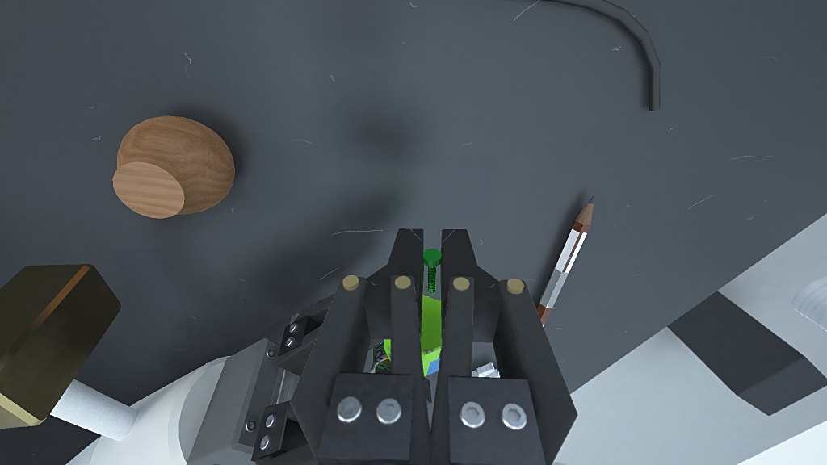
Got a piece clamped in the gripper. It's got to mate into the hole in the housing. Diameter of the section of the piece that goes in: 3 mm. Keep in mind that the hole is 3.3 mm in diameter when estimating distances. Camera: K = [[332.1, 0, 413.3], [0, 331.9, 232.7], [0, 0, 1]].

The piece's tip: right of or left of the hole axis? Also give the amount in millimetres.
Right, 1 mm
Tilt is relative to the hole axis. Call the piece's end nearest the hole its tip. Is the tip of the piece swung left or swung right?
It's swung right.
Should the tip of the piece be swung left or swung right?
It should be swung left.
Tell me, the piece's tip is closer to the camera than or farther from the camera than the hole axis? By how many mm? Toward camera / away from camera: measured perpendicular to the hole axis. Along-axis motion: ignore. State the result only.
Farther, 14 mm
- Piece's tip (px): (431, 291)
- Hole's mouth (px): (419, 331)
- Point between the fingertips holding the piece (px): (432, 250)
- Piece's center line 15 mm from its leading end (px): (432, 264)
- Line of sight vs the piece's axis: 41 deg
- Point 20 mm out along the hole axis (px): (426, 299)
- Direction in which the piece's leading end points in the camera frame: [0.03, 0.77, 0.63]
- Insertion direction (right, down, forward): [-0.11, 0.76, 0.64]
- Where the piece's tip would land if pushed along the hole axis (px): (428, 305)
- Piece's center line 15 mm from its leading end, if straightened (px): (437, 265)
